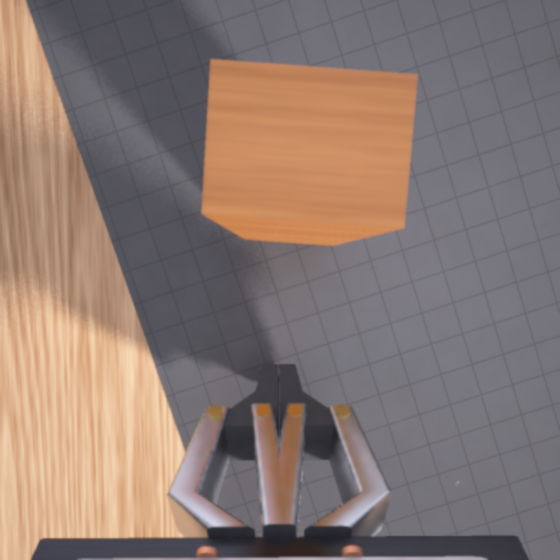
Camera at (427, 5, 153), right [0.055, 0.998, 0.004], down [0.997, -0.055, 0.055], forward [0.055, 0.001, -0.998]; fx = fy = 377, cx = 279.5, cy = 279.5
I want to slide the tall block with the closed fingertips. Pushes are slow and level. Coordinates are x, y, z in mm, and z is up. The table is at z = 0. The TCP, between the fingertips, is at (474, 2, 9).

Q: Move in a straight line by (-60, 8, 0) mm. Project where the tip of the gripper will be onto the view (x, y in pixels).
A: (290, 225)

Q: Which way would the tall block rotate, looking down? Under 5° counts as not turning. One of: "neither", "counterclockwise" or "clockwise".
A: neither

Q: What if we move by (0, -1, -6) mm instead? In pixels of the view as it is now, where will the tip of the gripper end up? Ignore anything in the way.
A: (276, 377)

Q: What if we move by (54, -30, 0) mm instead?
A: (210, 520)
